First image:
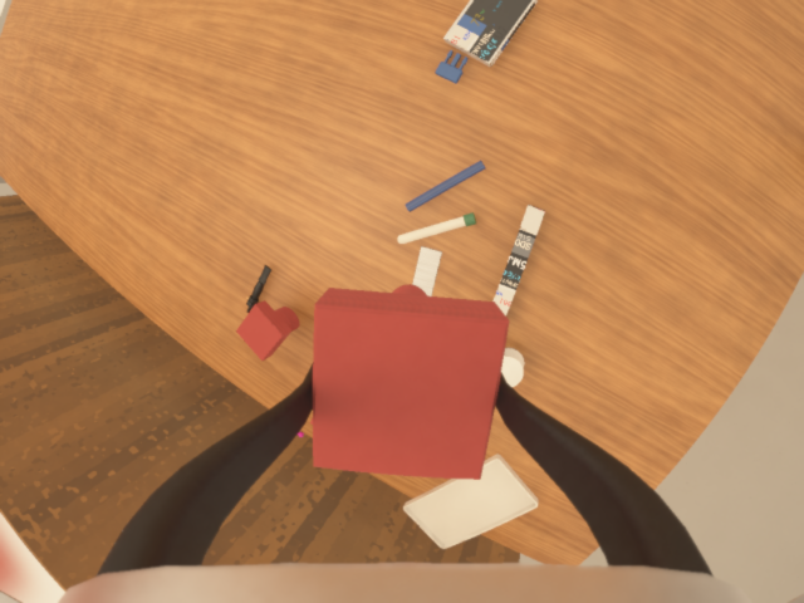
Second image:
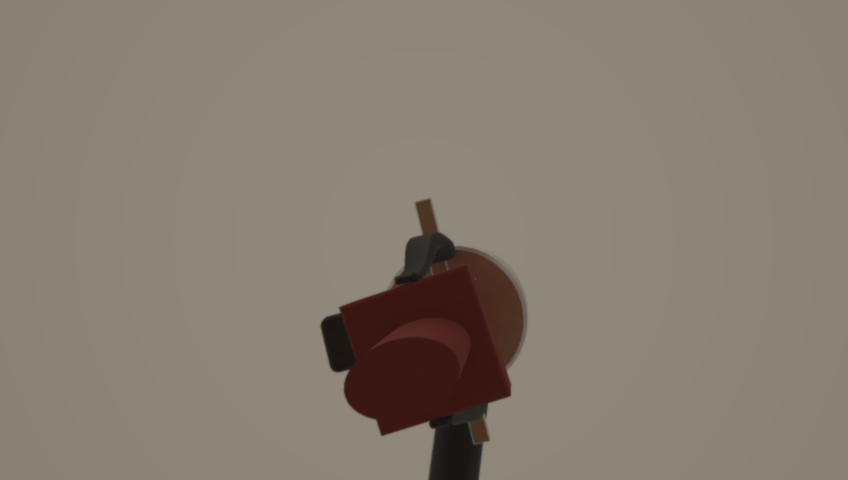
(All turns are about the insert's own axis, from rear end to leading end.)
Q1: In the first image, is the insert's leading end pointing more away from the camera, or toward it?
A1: Away

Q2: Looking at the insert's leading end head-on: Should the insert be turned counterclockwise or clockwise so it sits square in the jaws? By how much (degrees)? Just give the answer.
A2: Clockwise, 5 degrees

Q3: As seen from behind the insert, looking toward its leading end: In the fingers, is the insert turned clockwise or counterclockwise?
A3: Clockwise
